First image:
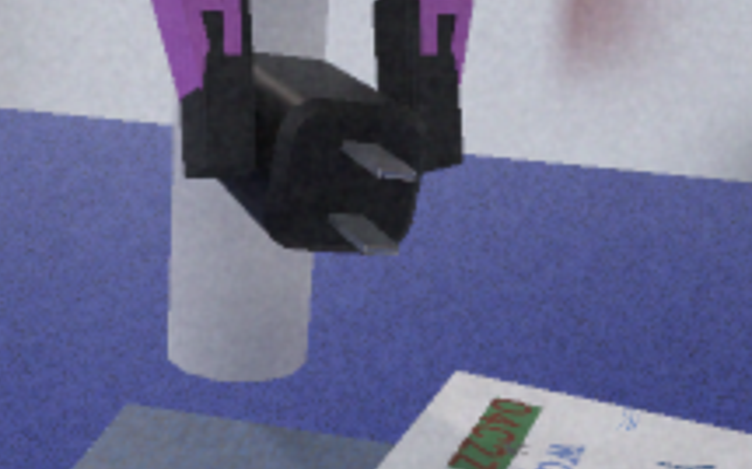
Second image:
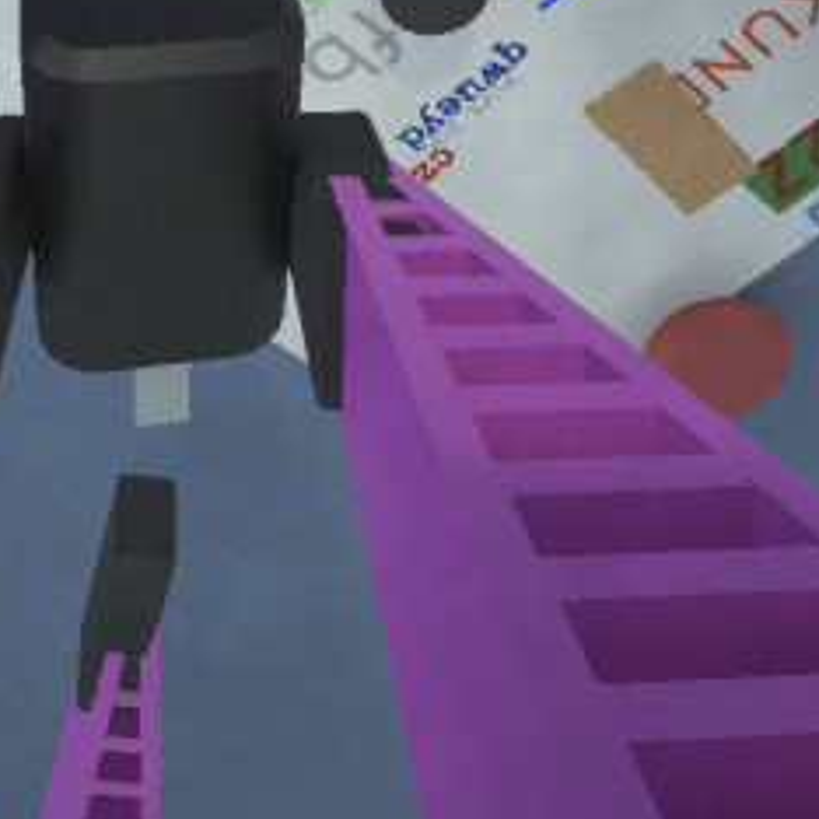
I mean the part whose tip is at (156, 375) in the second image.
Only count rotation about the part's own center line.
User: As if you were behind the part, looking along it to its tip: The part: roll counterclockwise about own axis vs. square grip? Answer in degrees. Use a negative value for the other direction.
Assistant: 6.3

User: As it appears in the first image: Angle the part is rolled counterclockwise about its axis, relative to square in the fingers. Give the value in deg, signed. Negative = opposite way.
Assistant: -6.3
